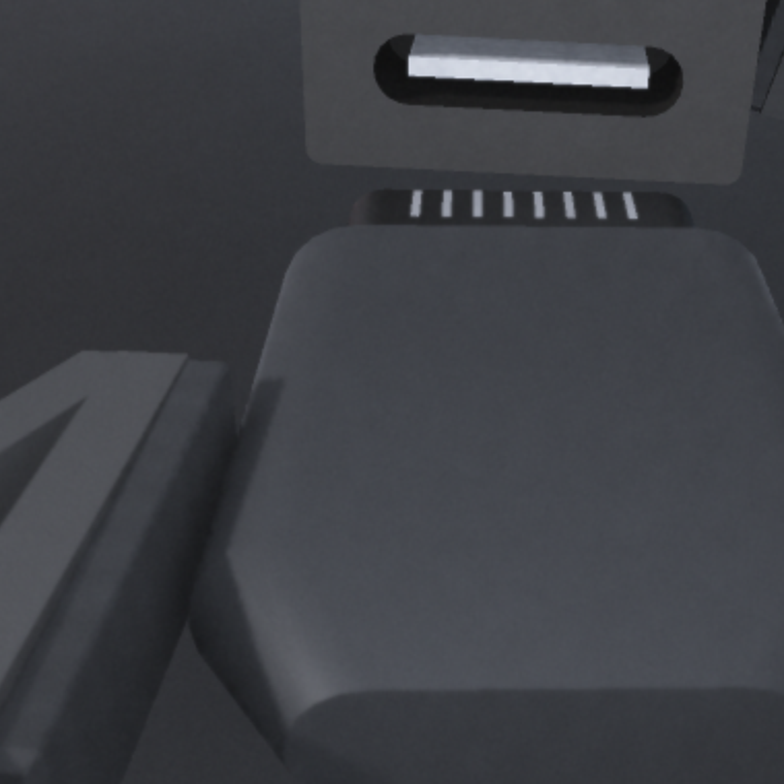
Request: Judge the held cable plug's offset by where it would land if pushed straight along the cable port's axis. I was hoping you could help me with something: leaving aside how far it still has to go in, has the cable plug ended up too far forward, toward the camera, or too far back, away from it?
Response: back
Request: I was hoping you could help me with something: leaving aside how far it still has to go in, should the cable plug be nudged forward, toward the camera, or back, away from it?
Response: forward
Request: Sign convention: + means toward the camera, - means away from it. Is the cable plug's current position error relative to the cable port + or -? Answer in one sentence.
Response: The error is -.
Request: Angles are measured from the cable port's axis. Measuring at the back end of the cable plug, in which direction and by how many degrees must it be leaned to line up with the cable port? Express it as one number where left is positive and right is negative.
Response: +3°
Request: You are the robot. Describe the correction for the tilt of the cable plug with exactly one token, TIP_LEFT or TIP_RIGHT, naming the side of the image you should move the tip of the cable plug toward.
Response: TIP_RIGHT
